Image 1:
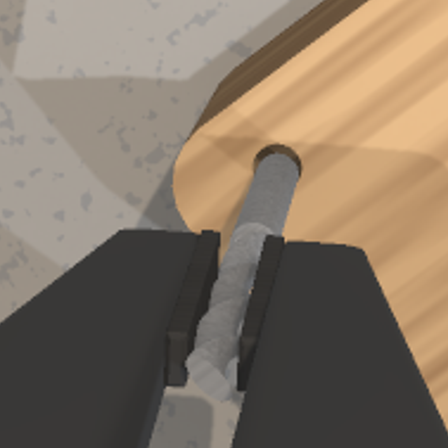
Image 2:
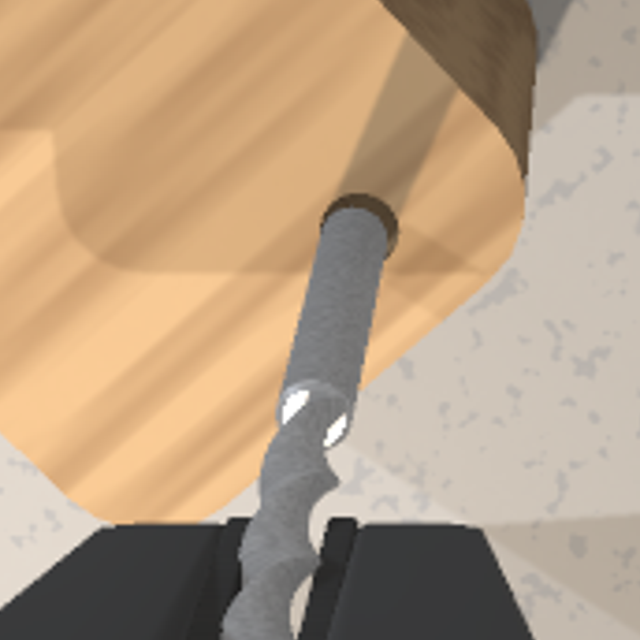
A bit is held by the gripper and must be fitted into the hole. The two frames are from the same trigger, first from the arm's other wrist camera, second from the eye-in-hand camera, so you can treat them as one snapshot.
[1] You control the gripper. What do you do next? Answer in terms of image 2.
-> It's lined up and straight, so guide it straight in.
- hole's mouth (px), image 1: (277, 168)
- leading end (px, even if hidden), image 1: (277, 173)
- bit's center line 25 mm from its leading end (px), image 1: (258, 231)
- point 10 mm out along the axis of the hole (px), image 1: (269, 189)
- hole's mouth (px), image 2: (359, 230)
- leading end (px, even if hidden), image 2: (354, 237)
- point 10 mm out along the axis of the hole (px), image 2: (347, 283)
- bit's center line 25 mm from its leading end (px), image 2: (322, 381)
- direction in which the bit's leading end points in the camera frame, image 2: [0.00, -0.42, 0.91]
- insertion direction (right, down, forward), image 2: [0.00, -0.42, 0.91]
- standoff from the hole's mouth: 2 mm
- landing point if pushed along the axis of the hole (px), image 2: (356, 228)
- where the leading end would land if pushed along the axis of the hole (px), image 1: (279, 169)
